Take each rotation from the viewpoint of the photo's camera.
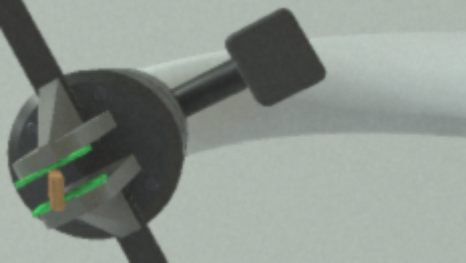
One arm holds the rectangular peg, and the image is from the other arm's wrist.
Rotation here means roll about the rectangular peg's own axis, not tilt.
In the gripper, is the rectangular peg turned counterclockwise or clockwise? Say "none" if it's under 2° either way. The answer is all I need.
Clockwise
